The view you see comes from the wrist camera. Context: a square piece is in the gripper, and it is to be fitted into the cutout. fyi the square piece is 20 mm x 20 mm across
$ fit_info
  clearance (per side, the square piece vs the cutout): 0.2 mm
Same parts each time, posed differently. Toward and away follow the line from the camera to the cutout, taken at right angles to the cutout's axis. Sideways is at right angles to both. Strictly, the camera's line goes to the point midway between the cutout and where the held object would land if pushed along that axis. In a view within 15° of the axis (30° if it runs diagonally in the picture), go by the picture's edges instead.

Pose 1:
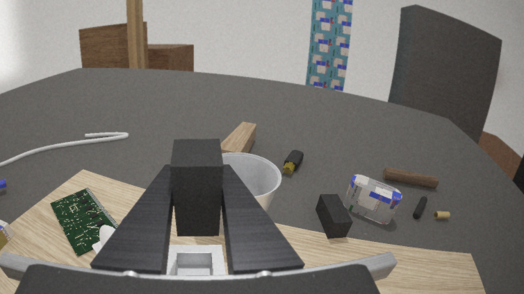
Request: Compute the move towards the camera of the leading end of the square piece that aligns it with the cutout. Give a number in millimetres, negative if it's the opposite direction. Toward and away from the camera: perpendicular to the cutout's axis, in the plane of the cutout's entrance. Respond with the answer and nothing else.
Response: 4.1

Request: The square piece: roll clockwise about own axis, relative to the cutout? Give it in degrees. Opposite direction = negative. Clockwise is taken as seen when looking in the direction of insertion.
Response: 0

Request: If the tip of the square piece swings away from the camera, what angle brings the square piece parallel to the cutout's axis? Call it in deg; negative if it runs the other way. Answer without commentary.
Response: -10

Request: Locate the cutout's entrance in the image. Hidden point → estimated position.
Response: (194, 265)

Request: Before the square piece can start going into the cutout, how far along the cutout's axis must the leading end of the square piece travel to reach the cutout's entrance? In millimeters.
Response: 29.6 mm

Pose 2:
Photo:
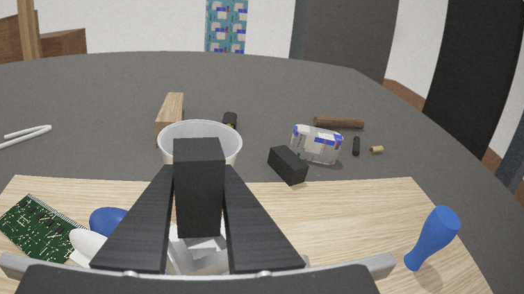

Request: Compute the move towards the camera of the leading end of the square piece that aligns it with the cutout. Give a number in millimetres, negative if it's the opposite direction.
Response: 0.5

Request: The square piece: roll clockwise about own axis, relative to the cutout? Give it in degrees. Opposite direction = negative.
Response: 20

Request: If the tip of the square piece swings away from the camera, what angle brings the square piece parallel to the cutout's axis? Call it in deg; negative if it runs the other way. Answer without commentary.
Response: 0

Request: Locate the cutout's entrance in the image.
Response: (204, 239)

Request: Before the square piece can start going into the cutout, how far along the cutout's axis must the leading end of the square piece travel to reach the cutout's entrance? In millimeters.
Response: 11.9 mm

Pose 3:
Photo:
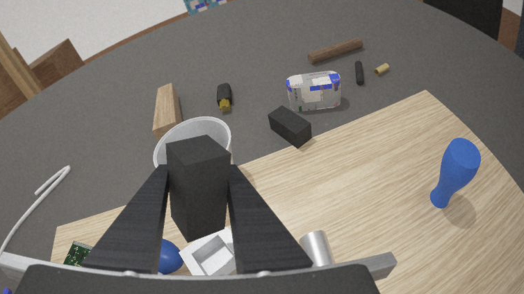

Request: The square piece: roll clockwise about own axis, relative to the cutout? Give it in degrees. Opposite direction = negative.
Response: 0

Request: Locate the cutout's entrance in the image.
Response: (212, 255)

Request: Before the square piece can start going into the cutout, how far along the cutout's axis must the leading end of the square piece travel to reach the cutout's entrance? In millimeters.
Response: 33.2 mm

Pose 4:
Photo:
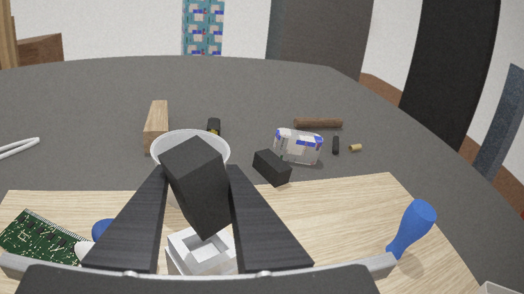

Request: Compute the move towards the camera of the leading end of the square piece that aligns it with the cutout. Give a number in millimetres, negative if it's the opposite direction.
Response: -3.7

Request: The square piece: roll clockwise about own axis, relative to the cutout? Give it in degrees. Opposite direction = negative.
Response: 1

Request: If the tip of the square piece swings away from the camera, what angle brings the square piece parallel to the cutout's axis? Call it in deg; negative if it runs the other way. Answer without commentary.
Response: -9

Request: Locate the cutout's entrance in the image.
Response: (205, 243)

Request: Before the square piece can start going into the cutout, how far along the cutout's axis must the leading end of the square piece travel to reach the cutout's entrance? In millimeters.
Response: 24.7 mm

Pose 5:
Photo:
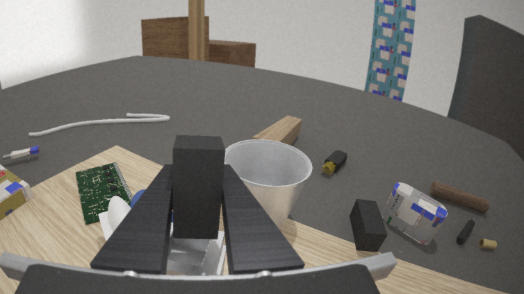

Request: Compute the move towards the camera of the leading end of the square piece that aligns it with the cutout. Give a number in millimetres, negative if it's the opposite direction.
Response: 2.8

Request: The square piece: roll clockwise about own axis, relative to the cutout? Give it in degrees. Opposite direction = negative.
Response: -14

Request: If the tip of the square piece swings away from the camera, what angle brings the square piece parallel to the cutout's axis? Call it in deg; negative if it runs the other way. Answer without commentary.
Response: 6

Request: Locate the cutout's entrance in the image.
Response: (186, 247)

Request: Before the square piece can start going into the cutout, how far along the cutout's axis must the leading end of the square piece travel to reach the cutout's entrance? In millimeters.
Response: 11.7 mm

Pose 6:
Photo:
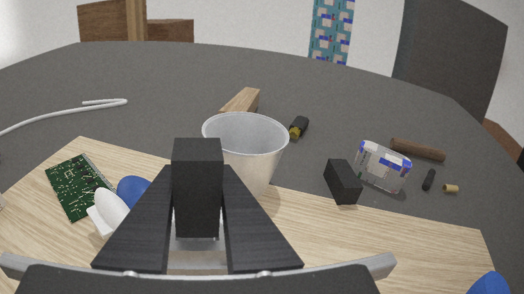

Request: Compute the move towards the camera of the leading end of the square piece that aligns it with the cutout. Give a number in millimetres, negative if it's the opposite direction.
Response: 0.0

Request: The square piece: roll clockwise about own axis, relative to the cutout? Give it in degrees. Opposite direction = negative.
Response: 0

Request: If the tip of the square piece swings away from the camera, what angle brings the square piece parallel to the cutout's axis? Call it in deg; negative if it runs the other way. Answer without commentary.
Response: 0

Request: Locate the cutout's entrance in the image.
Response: (197, 225)

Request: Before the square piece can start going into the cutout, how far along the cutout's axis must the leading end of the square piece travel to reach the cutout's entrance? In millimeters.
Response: 1.6 mm

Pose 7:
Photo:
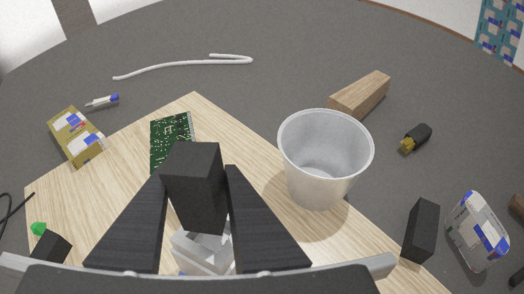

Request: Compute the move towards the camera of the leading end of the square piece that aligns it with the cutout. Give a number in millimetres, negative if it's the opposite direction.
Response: 1.8

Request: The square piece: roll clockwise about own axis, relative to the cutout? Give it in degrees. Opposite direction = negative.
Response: -19

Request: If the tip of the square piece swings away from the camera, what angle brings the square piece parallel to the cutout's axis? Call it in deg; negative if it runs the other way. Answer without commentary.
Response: 1

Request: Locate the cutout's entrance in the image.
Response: (211, 230)

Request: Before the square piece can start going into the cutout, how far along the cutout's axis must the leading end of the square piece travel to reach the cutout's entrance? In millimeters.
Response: 10.8 mm

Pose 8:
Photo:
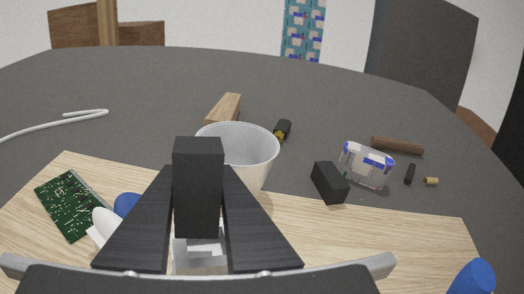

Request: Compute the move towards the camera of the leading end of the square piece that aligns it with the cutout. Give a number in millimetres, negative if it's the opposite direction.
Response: -0.6

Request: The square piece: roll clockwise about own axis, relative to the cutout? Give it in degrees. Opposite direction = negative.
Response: 7

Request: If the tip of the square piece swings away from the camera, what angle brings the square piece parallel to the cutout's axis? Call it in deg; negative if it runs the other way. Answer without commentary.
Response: 6

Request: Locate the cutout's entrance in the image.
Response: (206, 241)

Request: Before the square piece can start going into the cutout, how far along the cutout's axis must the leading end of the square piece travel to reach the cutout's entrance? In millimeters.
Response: 12.4 mm
